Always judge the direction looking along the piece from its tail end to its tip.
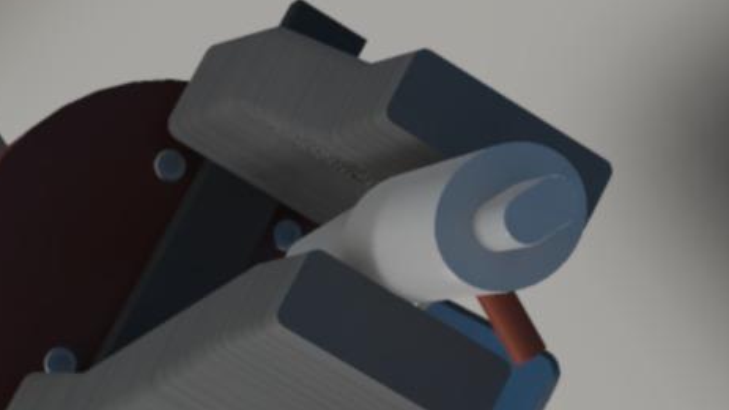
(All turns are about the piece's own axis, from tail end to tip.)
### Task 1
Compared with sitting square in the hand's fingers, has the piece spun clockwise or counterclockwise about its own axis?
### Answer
Counterclockwise
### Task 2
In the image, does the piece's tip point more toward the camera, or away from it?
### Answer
Toward
